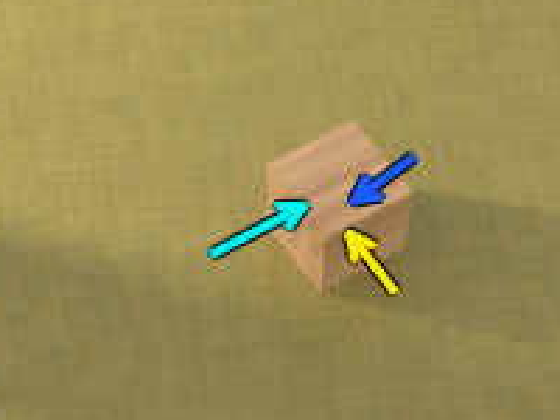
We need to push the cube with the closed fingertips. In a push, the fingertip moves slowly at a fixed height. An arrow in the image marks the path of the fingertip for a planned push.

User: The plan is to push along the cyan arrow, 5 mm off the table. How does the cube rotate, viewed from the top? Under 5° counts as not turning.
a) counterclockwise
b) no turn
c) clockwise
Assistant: c
